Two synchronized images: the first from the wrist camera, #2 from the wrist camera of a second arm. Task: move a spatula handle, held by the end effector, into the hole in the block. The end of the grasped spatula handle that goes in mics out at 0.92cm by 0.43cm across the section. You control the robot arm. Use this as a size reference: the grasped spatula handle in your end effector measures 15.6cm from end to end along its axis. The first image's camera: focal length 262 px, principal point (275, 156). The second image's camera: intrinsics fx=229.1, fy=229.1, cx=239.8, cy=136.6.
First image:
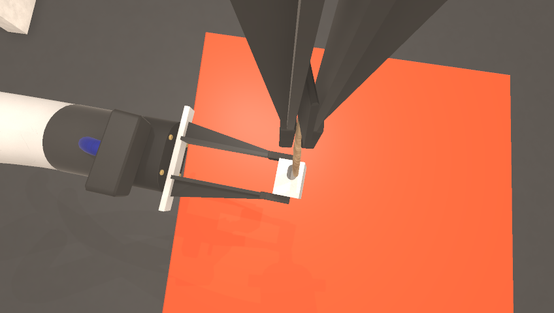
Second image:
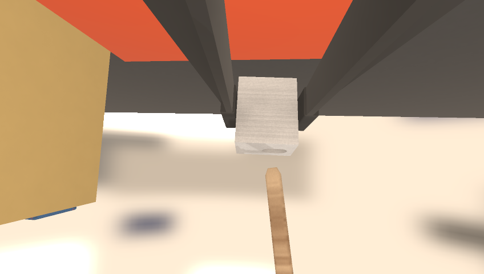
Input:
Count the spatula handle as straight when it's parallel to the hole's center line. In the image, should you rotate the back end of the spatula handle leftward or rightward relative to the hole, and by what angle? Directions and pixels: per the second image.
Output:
Leftward, 7°
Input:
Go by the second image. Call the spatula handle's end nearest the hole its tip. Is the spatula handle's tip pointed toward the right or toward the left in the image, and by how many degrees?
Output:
Toward the left, 7°
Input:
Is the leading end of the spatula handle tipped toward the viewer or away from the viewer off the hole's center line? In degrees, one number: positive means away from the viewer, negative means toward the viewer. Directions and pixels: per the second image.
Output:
-5
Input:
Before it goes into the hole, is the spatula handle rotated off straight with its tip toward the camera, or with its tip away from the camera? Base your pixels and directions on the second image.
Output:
It's rotated with its tip toward the camera.
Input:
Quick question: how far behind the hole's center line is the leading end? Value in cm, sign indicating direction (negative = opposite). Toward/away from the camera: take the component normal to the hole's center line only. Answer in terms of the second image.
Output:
0.3
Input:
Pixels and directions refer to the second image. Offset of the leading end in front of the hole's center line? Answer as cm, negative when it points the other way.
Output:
-0.3
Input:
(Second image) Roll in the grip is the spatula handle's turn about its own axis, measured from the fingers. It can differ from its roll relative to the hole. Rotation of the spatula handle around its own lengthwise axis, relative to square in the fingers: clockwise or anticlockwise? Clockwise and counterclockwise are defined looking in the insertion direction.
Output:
Anticlockwise
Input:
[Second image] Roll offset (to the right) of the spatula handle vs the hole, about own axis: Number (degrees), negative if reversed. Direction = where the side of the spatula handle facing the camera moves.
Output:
-20
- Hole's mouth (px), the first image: (292, 172)
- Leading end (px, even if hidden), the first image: (295, 172)
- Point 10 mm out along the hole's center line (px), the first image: (291, 171)
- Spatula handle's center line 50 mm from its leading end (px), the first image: (296, 156)
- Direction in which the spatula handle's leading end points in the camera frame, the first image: [0.05, 0.28, 0.96]
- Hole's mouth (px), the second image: (274, 151)
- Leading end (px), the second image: (272, 167)
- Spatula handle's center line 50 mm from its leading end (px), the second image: (283, 263)
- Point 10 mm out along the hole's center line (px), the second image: (274, 168)
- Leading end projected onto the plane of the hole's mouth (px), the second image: (272, 152)
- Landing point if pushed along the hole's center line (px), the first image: (295, 173)
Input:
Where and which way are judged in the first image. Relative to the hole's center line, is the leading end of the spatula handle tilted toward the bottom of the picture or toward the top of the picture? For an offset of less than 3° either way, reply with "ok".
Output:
Down
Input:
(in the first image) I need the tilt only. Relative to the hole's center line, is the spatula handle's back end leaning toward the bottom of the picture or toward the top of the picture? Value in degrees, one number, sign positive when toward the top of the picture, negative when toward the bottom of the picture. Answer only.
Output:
7
